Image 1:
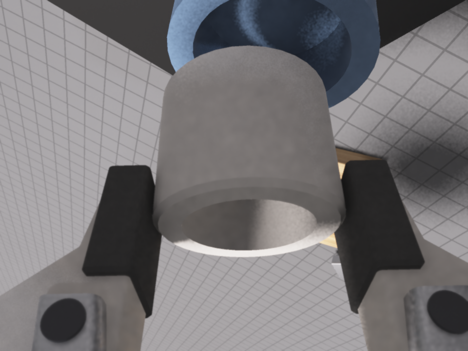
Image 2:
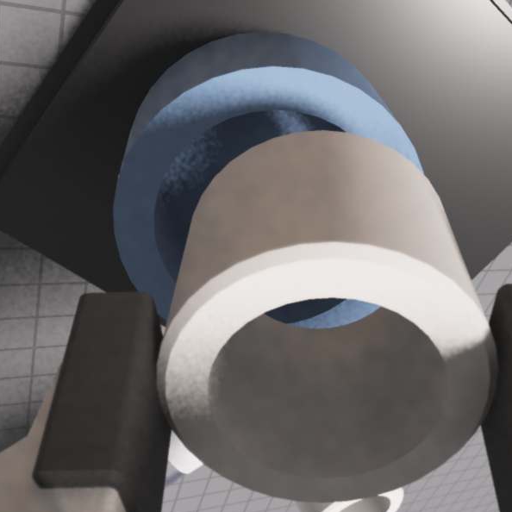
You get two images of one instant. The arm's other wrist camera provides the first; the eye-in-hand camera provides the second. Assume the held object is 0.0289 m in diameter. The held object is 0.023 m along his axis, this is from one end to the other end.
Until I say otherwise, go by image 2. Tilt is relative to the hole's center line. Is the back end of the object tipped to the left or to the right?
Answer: left

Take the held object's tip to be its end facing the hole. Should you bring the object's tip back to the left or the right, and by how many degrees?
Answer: The left, 6°

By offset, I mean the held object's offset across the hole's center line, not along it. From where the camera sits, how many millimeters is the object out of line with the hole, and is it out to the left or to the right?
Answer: 4.3 mm, to the right

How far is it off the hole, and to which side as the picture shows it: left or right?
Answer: 4.3 mm to the right

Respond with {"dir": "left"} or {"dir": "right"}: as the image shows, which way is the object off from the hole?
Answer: {"dir": "right"}

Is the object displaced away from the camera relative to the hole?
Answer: No
